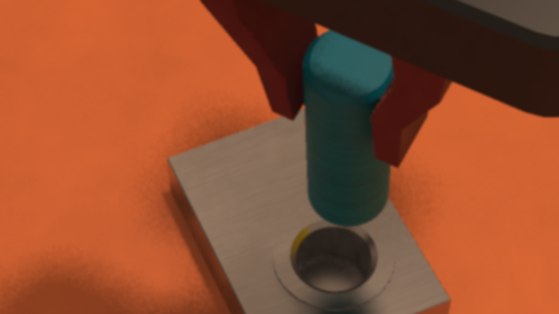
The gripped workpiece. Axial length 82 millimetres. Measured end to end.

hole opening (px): (333,255)
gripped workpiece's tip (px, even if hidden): (348,192)
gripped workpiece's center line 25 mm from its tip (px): (348,157)
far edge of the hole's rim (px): (335,223)
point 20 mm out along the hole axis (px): (335,224)
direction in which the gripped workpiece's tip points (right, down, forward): [0.06, 0.48, 0.88]
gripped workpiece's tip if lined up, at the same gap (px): (337,191)
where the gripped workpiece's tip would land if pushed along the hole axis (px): (344,256)
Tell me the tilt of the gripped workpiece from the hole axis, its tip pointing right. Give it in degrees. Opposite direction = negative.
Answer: 1
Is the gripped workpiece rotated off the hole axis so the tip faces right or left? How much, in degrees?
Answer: 1 deg right
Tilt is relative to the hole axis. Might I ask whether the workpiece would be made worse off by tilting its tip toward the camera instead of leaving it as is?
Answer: No
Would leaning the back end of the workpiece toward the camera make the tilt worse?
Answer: Yes
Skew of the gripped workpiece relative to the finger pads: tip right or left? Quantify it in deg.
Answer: 2 deg left
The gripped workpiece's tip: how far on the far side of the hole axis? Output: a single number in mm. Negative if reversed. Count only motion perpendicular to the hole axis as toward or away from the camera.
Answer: 0
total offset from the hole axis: 4 mm
